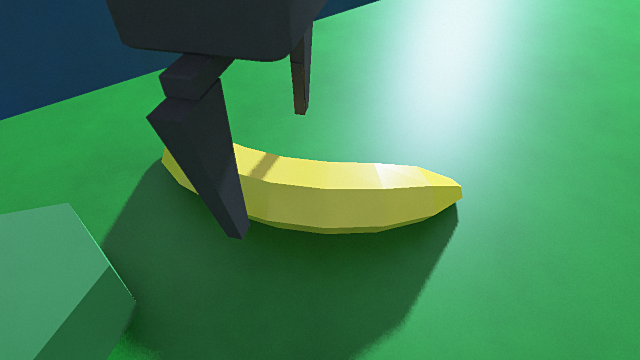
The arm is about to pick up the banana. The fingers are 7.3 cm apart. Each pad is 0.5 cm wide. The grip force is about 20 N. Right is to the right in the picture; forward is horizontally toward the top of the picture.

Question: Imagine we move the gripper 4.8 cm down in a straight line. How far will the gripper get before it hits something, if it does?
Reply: About 3.5 cm
